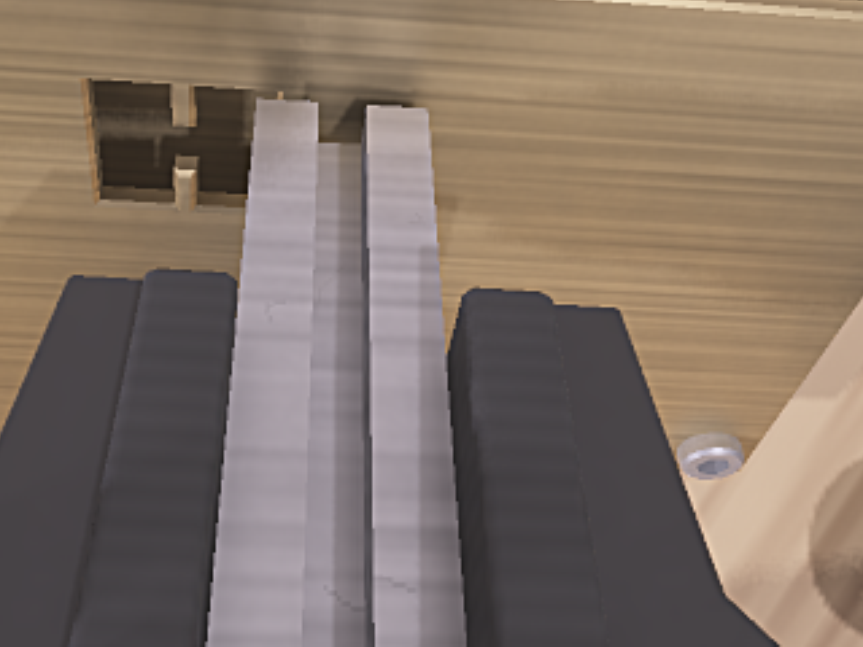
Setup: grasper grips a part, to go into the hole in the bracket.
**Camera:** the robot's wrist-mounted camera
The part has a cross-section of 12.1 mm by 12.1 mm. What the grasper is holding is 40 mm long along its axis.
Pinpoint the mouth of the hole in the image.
(183, 151)

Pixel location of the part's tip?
(336, 157)

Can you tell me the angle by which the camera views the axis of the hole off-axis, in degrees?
49.3°

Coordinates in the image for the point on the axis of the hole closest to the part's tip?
(180, 172)

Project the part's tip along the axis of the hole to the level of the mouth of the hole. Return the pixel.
(336, 137)

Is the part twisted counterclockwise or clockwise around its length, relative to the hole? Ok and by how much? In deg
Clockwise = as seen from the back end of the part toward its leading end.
0.0°

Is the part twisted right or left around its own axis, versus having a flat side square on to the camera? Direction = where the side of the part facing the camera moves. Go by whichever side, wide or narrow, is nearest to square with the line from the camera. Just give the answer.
right

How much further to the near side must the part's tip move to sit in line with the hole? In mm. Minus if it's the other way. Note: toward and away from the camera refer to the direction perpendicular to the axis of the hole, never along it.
-3.2

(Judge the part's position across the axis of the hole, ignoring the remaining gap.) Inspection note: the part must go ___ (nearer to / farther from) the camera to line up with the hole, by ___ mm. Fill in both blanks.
Farther from, 3.2 mm

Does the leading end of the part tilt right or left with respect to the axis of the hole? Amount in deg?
left, 0.6°

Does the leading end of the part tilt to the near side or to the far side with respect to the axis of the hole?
near side

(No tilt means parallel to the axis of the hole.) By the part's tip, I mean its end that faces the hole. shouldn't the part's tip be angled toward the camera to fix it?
no

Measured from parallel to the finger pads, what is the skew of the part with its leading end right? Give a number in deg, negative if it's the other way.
-1.0

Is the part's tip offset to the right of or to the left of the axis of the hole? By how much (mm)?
right, 11.5 mm
